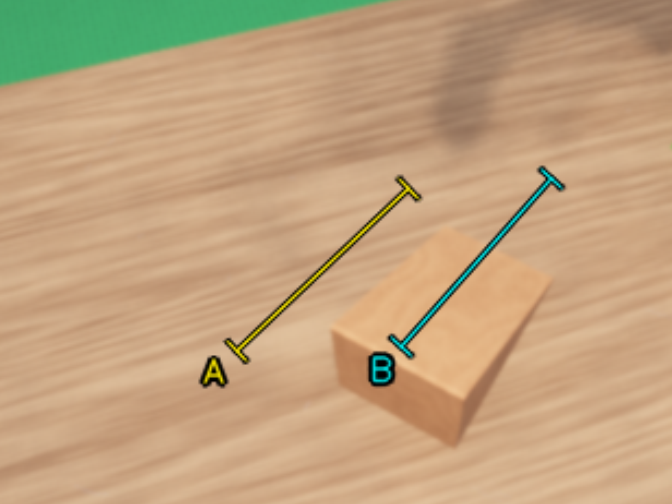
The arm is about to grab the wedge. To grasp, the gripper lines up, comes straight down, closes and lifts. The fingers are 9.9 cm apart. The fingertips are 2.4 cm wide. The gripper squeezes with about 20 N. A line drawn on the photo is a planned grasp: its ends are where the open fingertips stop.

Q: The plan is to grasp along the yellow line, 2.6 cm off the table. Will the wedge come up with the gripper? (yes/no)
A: no
